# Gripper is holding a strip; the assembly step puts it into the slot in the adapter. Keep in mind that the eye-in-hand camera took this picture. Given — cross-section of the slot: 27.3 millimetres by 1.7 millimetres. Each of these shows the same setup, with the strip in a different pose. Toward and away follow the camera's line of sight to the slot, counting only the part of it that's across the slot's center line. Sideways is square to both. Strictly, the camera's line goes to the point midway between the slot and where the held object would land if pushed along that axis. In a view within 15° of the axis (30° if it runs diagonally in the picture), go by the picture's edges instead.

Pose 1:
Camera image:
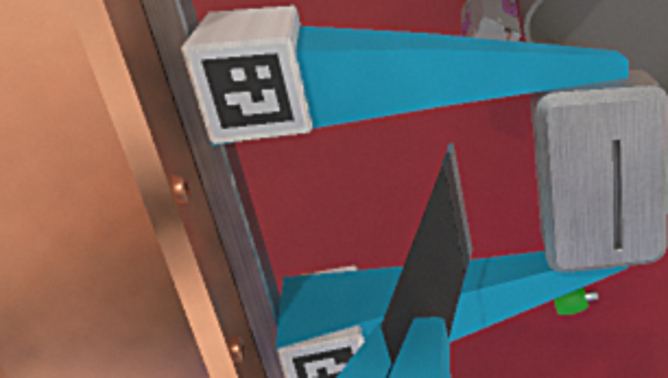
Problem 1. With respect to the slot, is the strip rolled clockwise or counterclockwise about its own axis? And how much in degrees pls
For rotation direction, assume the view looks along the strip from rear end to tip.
Counterclockwise, 1°
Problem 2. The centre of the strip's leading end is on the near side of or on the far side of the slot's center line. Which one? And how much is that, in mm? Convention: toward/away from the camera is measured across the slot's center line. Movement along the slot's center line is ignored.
Near side, 10 mm
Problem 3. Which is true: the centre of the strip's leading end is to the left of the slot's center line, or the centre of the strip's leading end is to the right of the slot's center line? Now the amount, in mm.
Left, 34 mm

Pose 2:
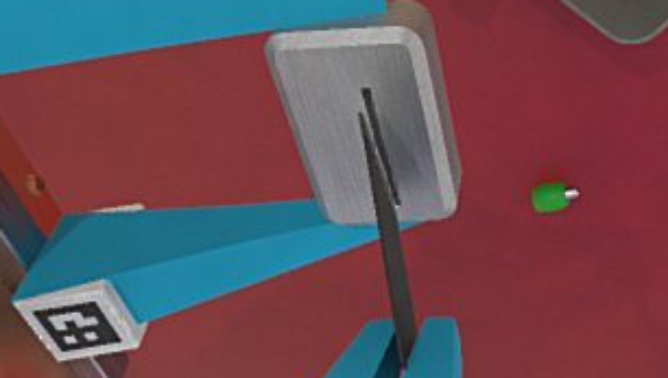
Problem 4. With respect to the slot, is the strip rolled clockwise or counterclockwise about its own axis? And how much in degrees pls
0°
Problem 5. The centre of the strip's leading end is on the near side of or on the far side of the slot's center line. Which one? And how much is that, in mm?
Near side, 2 mm
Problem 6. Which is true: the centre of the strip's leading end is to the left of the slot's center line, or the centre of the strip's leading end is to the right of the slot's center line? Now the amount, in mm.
Left, 1 mm

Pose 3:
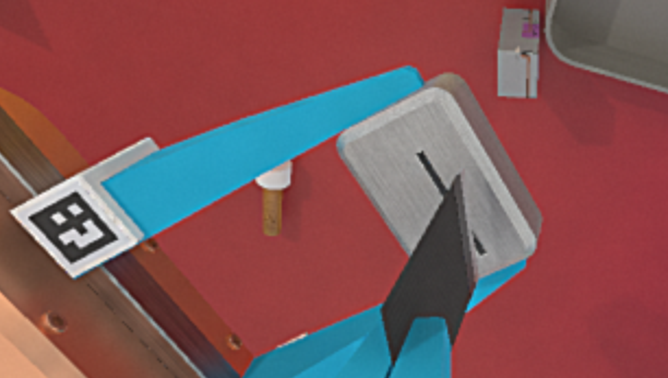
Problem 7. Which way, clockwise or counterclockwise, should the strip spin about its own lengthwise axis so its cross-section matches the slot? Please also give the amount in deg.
Counterclockwise, 24°
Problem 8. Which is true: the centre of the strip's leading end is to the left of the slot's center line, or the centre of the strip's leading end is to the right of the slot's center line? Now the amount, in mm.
Right, 5 mm

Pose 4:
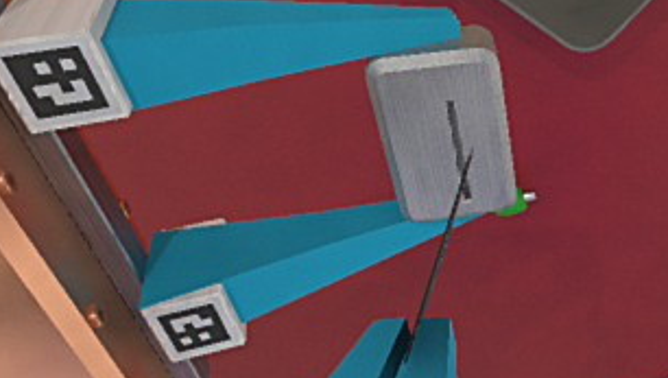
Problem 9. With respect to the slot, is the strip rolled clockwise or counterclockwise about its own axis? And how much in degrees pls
Clockwise, 22°
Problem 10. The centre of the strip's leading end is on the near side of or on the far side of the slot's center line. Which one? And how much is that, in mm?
Near side, 2 mm
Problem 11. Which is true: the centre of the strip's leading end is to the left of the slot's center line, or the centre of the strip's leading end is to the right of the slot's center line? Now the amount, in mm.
Left, 1 mm

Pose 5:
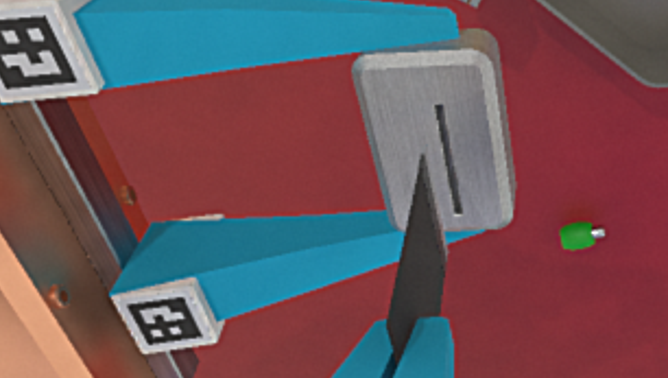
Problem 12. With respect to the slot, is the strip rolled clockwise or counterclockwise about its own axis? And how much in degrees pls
0°
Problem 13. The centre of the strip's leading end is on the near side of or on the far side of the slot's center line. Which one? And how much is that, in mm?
Far side, 3 mm
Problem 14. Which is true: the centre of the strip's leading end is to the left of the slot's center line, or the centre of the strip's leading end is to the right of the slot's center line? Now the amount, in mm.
0 mm

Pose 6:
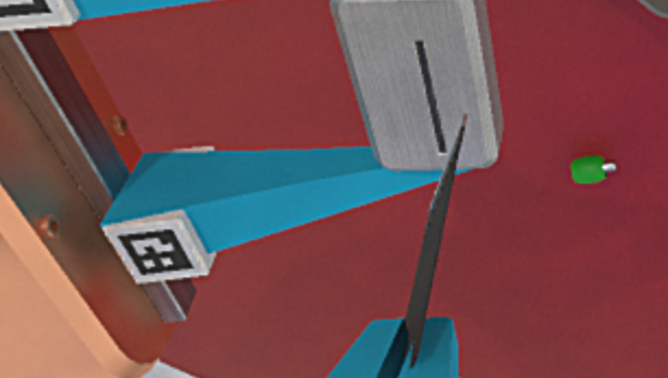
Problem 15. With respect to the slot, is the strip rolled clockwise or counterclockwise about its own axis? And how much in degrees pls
Clockwise, 26°
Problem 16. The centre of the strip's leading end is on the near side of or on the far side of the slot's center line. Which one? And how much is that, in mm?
Far side, 1 mm
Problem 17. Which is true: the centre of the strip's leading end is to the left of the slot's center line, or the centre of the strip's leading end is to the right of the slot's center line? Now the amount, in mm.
Right, 7 mm

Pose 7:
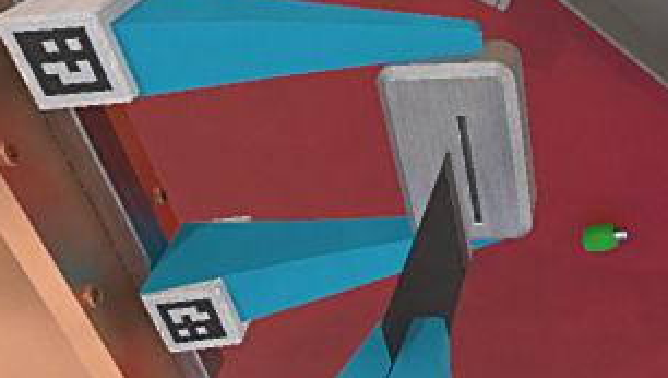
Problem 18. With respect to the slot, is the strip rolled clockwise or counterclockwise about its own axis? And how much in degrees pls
0°
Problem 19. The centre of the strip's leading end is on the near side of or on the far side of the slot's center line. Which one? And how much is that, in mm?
0 mm
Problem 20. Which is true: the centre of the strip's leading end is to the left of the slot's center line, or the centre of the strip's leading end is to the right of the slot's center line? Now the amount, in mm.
0 mm

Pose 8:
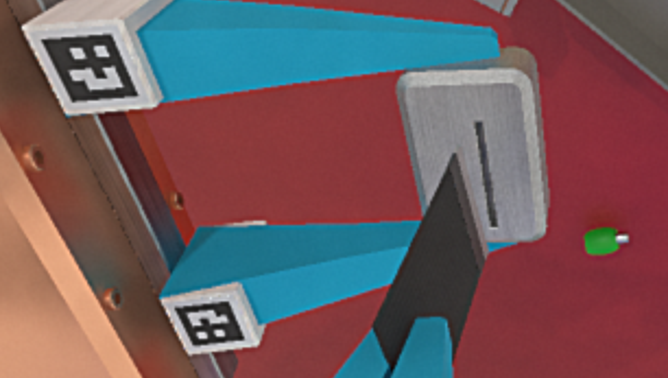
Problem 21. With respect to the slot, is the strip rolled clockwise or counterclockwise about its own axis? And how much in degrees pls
Counterclockwise, 5°
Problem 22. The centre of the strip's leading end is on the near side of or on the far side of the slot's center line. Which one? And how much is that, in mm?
Near side, 1 mm
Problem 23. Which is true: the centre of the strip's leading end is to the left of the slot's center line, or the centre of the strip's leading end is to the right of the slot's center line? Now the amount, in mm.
Left, 1 mm
